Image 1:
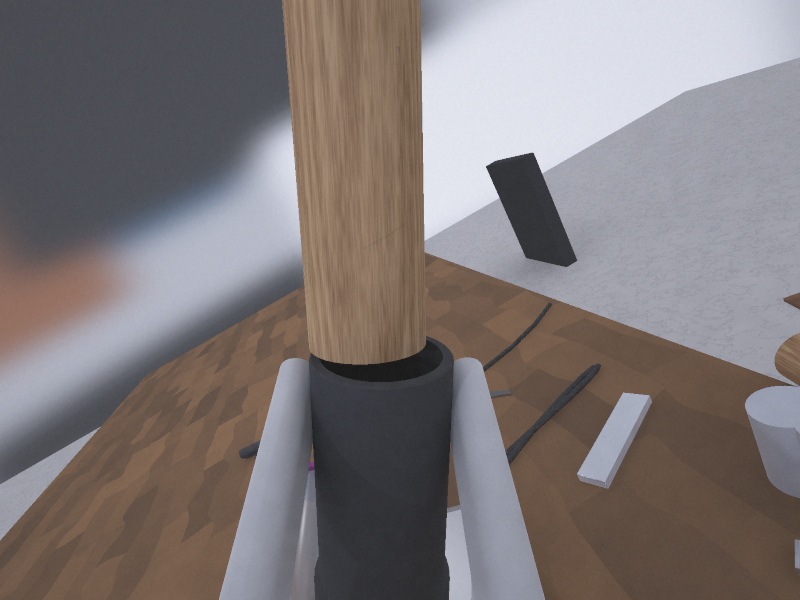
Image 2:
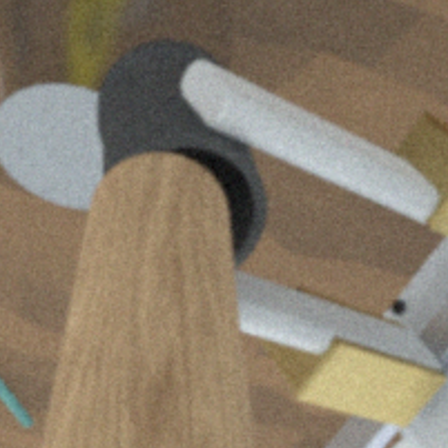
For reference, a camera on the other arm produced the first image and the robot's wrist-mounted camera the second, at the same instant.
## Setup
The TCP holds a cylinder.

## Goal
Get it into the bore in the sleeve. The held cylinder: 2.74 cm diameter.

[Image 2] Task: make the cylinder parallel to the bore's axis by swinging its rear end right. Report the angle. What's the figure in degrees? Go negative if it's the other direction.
4
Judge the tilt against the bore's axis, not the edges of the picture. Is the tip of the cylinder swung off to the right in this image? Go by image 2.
Yes.
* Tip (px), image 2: (158, 219)
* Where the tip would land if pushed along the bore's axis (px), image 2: (158, 217)
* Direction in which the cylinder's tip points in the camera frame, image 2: [0.03, -0.53, 0.85]
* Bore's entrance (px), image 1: (381, 353)
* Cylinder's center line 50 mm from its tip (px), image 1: (357, 117)
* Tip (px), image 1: (367, 342)
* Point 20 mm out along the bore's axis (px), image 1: (381, 267)
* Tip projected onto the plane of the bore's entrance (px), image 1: (368, 346)
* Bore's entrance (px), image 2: (185, 214)
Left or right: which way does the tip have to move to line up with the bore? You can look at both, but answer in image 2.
Right
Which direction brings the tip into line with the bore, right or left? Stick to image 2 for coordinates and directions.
Right
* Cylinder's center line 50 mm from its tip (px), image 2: (152, 350)
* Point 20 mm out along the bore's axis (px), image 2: (193, 258)
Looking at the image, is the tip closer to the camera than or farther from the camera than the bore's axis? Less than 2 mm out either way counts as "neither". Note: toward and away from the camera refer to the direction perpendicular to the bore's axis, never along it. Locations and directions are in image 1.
Farther
